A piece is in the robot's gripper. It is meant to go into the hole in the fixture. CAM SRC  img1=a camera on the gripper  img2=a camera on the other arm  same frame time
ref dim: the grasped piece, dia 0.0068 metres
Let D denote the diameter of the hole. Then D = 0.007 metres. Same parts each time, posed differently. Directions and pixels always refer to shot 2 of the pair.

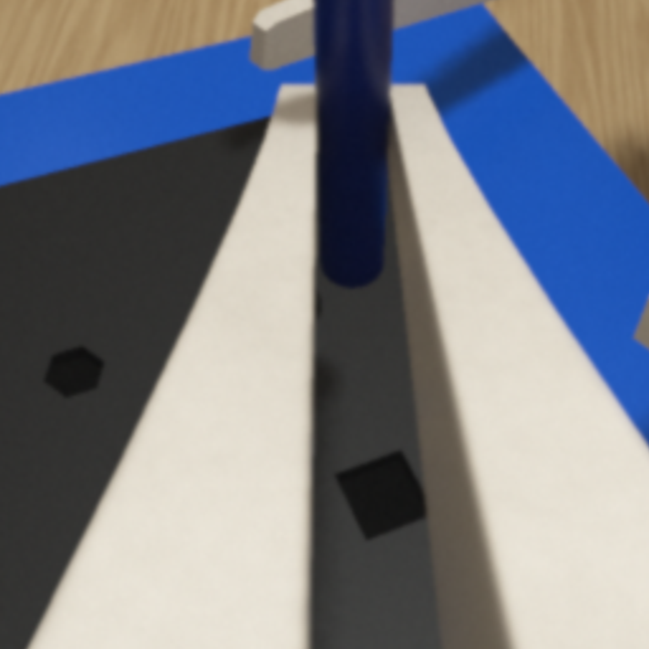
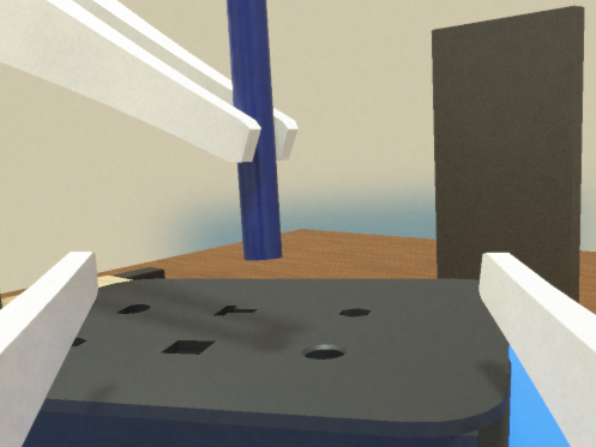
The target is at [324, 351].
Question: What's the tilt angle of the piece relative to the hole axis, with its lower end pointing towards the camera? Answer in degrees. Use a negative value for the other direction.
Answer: +5
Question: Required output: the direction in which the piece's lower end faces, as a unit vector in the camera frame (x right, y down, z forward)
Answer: [0.06, 0.99, 0.12]
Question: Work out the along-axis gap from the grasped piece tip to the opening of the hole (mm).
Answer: 17.8 mm

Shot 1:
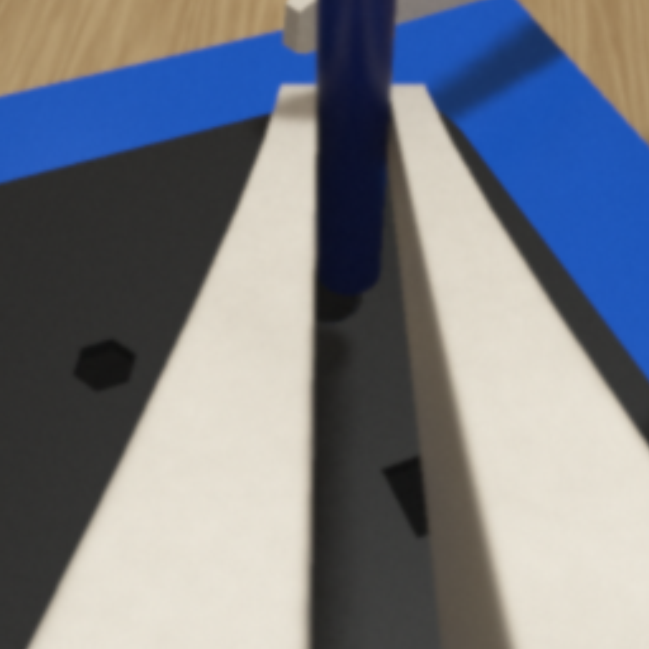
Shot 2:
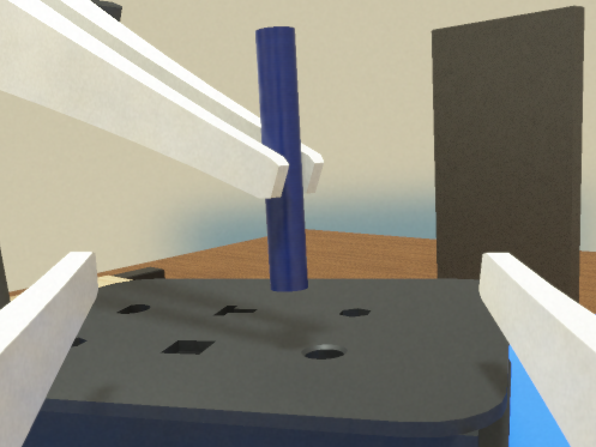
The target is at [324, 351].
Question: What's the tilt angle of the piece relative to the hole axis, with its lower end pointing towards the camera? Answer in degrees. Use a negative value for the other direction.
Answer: +3
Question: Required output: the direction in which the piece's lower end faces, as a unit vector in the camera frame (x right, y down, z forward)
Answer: [0.06, 0.98, 0.17]
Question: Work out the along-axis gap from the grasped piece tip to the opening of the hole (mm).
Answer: 11.5 mm

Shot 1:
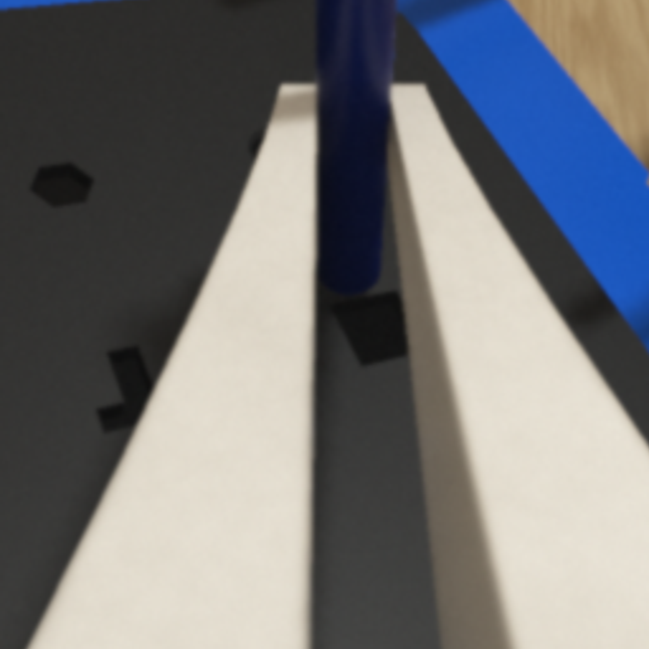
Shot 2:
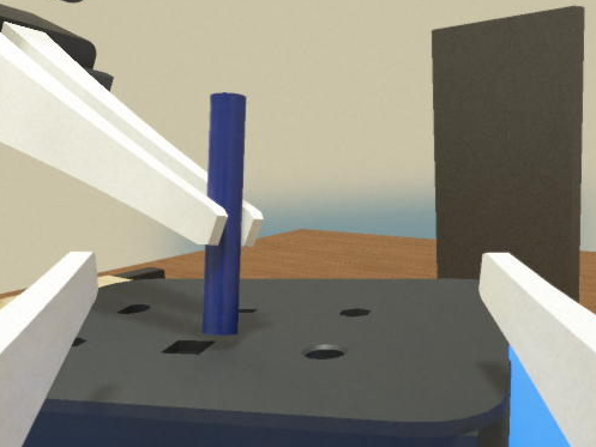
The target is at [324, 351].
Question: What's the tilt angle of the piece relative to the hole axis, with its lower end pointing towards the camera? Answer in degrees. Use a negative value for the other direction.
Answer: +10
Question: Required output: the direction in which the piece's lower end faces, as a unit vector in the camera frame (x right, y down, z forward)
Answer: [-0.04, 1.00, 0.04]
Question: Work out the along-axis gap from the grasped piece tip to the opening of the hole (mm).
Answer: 2.5 mm
